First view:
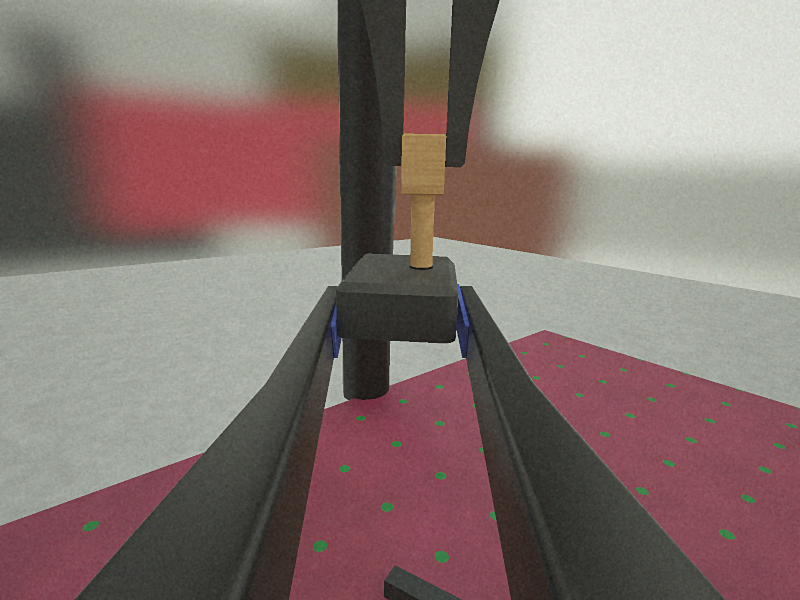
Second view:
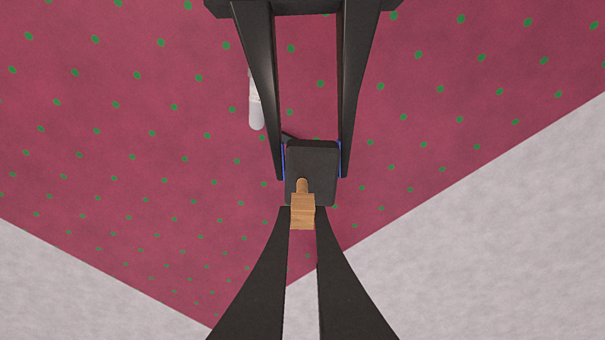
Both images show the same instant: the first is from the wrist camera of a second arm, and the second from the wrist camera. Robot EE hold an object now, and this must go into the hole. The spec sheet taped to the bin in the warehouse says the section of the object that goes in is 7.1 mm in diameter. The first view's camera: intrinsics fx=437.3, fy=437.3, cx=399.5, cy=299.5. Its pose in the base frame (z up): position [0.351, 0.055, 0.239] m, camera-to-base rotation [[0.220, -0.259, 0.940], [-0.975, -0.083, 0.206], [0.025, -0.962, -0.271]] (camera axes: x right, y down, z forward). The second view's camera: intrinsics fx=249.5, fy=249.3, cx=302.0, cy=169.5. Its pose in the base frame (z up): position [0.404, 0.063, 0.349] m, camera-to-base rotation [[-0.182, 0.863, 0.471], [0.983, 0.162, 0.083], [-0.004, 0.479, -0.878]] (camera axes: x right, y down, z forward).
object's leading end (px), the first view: (421, 265)
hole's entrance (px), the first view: (421, 267)
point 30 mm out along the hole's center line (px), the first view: (424, 169)
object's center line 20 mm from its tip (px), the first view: (422, 201)
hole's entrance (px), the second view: (302, 182)
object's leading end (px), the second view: (302, 182)
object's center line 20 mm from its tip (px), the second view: (302, 199)
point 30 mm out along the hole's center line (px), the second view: (302, 209)
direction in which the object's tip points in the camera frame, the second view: [-0.01, -0.44, 0.90]
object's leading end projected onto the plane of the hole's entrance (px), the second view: (302, 182)
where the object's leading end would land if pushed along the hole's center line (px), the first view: (421, 267)
